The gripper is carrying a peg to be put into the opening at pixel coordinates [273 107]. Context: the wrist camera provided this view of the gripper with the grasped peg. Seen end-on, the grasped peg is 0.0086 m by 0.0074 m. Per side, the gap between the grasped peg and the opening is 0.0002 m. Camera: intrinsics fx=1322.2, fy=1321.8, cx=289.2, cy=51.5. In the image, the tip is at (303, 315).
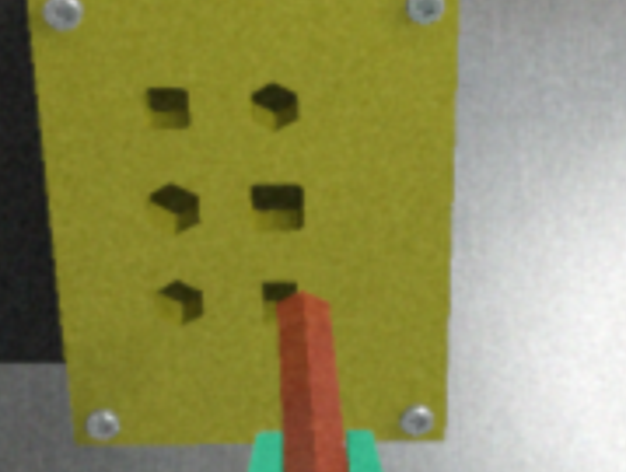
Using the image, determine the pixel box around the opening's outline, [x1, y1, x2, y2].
[248, 82, 298, 131]

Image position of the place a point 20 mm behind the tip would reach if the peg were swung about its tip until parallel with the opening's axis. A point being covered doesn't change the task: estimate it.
(303, 406)

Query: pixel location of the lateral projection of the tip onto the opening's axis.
(269, 213)

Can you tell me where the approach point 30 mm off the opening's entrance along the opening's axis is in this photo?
(269, 200)

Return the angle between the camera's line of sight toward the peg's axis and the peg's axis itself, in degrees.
34.5

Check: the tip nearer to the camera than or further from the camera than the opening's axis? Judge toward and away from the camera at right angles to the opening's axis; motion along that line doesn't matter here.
further

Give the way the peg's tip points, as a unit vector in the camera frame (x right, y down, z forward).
[-0.04, -0.39, 0.92]

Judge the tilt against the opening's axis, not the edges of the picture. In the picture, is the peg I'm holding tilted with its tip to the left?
Yes

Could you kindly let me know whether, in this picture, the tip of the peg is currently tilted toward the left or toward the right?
The tip is tilted toward the left.

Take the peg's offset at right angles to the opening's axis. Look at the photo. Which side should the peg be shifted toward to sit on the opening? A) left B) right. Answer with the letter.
A

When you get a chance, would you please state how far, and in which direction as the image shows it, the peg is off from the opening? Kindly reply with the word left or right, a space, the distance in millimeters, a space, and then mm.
right 5 mm
